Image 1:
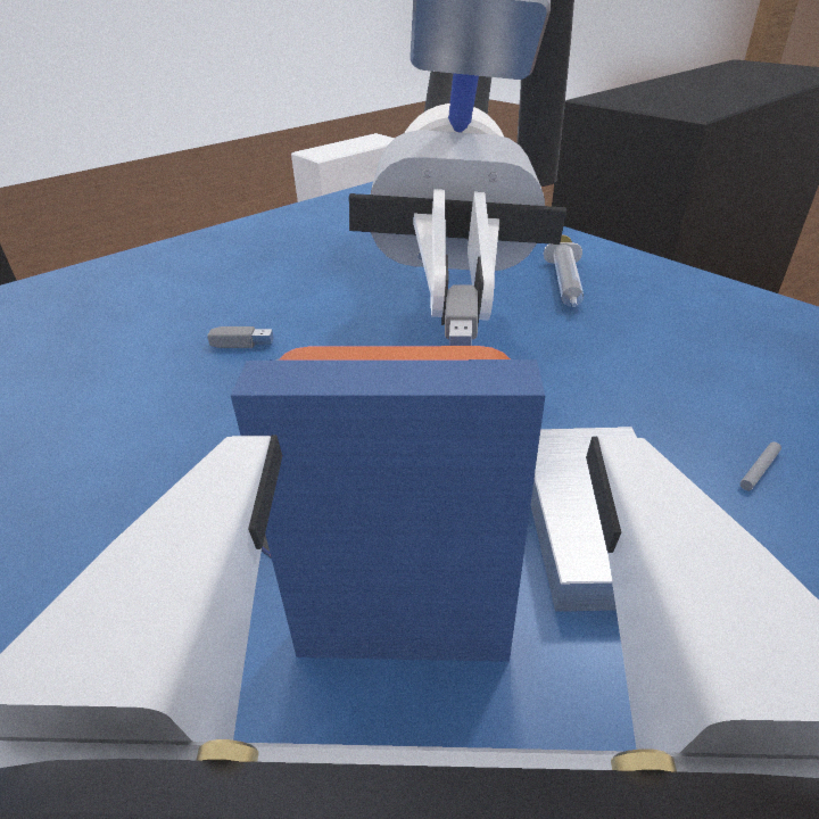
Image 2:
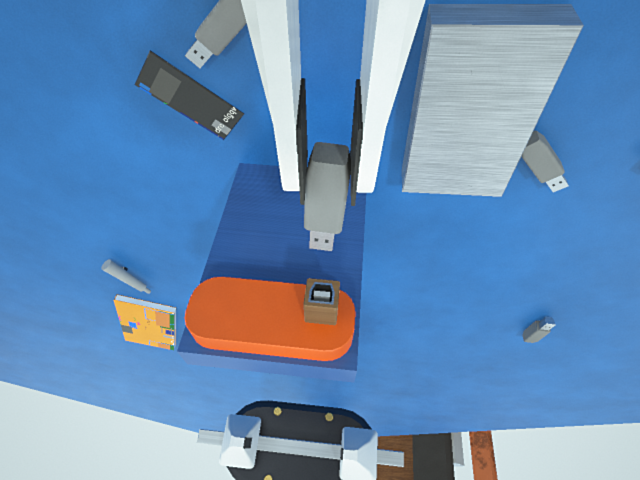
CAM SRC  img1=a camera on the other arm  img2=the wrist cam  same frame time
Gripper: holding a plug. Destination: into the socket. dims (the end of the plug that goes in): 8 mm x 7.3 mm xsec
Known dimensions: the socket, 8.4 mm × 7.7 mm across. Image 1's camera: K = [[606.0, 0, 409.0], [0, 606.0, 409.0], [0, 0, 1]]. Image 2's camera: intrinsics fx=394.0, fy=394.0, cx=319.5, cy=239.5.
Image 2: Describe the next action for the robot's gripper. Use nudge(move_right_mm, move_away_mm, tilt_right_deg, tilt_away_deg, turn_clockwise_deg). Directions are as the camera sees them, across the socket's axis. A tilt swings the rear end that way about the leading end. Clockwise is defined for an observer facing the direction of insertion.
nudge(0.1, -6.4, -3, 0, -1)
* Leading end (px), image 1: (460, 344)
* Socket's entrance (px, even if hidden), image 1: (465, 368)
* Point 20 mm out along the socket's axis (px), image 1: (463, 337)
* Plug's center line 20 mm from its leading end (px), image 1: (461, 318)
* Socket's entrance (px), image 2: (322, 292)
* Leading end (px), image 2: (321, 241)
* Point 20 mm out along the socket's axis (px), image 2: (322, 265)
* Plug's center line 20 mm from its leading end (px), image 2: (325, 204)
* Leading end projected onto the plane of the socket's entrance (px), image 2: (321, 278)
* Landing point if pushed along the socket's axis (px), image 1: (462, 385)
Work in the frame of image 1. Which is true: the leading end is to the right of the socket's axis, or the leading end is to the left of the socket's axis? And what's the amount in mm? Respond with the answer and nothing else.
Left, 1.3 mm
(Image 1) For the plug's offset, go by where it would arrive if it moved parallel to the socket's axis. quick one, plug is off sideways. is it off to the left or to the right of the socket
to the left
